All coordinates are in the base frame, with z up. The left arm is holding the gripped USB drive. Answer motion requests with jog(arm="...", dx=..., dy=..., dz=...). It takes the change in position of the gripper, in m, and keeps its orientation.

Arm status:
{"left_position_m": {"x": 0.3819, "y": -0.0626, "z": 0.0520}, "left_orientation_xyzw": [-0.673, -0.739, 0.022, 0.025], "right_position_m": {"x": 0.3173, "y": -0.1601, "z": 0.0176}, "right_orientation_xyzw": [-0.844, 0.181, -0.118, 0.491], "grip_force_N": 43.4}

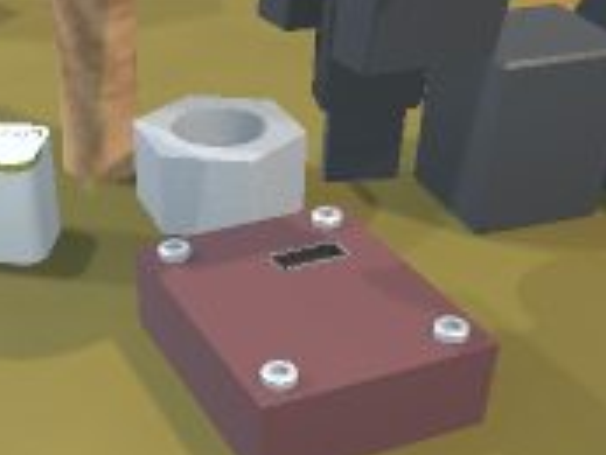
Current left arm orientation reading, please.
[-0.673, -0.739, 0.022, 0.025]

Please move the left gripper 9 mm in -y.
jog(arm="left", dx=0.0000, dy=-0.0090, dz=0.0000)

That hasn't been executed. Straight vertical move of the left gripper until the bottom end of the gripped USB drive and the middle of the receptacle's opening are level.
jog(arm="left", dx=0.0000, dy=0.0000, dz=-0.0152)
